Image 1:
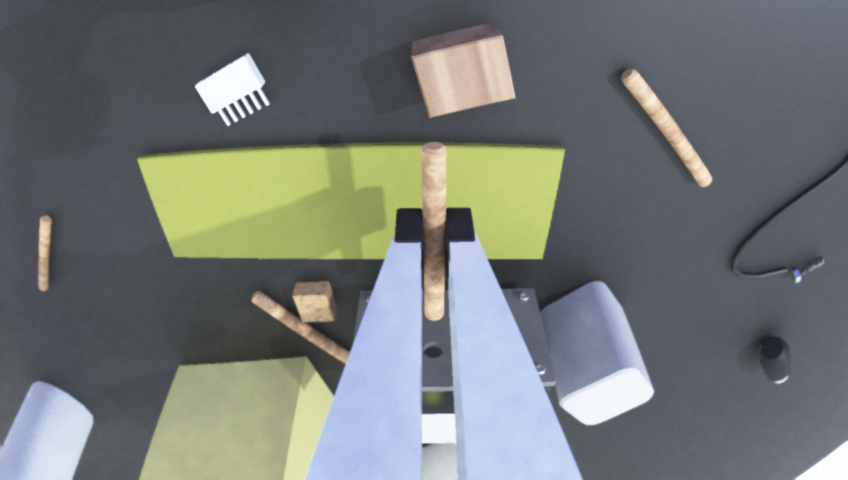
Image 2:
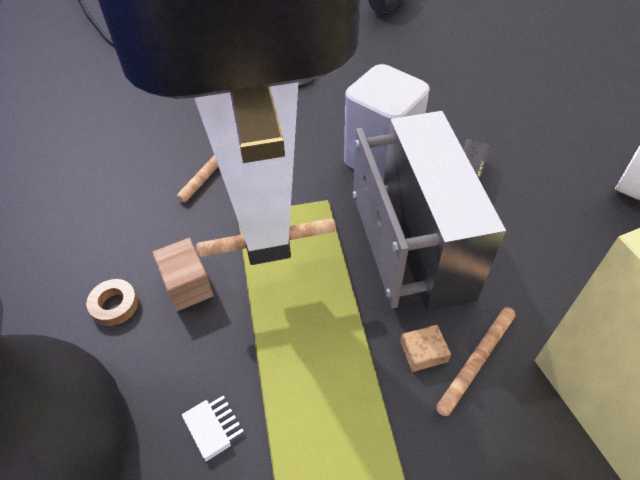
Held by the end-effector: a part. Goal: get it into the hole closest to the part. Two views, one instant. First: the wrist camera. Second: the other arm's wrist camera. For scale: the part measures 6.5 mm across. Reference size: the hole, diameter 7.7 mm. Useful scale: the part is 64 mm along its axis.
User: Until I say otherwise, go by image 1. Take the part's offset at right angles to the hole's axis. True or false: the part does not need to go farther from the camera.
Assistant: False
